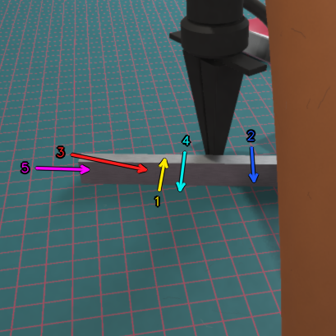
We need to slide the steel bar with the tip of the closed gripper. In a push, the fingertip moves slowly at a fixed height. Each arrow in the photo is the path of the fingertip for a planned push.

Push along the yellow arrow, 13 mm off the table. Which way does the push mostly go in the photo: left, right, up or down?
up

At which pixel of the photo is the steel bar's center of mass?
(187, 170)

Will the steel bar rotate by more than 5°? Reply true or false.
true
